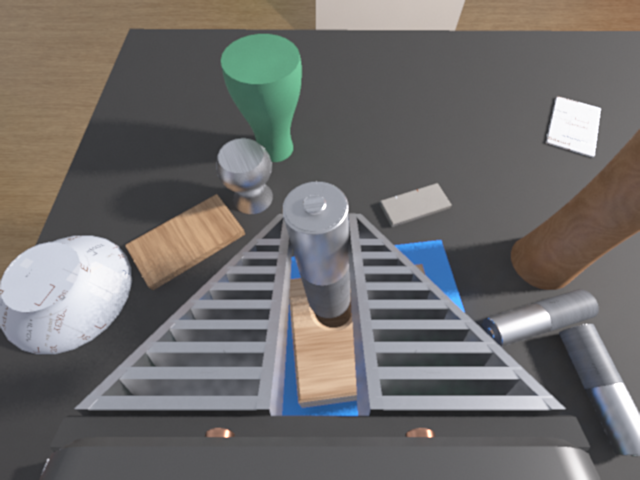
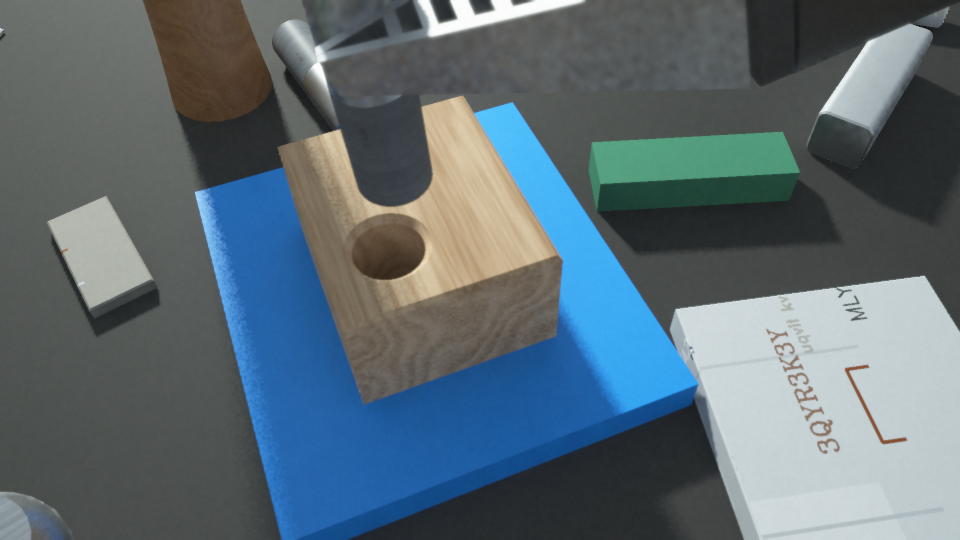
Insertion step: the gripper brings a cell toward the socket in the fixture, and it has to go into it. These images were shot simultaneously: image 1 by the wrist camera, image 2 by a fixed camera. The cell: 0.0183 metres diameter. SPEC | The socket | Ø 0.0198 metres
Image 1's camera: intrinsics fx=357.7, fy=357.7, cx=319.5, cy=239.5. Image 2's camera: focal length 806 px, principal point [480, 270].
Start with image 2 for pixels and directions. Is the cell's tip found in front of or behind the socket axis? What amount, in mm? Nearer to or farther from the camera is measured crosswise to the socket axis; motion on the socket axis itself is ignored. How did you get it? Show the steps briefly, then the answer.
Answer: Image 2: bottom at [394, 177], socket at [387, 246]
Image 1: bottom at [328, 297], socket at [333, 307]
Let g be the gap along the axis, d the offset away from image 2's camera, and s the offset to the right in image 2
s ≈ 4.5 mm
In image 2 it looks 15.8 mm out along the axis: 0.65 g + 0.76 d - 0.01 s = 15.8
In image 1 it looks -2.3 mm across the axis (right is positive): 1.0 d + 0.05 s = -2.3
Solving: g = 27.3 mm, d = -2.5 mm
Answer: In front, 2.5 mm
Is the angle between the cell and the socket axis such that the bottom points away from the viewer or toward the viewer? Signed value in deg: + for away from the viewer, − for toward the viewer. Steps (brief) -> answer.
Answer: If it were straight, the cell would be seen about 46° from end-on
It's seen about 41° from end-on
Its upper end leans 46 - 41 = 5° toward the viewer, so its bottom points away from the viewer
Answer: 5
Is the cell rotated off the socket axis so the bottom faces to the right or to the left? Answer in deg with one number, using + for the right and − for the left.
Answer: 3
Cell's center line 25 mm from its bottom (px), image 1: [324, 271]
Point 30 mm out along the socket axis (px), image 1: [335, 285]
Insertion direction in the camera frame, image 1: [0.00, 0.47, 0.88]
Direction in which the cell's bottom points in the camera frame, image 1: [0.08, 0.53, 0.85]
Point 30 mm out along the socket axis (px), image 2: [373, 164]
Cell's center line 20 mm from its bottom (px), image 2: [381, 118]
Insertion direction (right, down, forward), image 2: [0.02, 0.62, 0.78]
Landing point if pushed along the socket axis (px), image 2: [405, 250]
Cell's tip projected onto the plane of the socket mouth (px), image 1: [327, 315]
